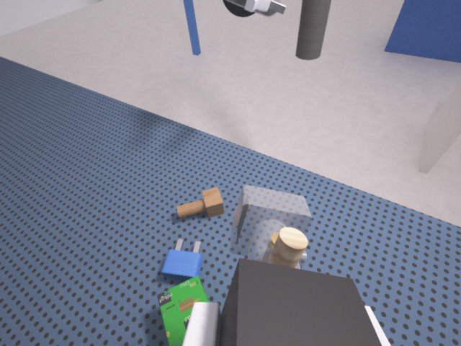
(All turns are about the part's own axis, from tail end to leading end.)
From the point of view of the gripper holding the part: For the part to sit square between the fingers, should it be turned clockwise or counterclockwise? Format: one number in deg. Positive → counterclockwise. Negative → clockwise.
14
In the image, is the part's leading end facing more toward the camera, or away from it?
Away
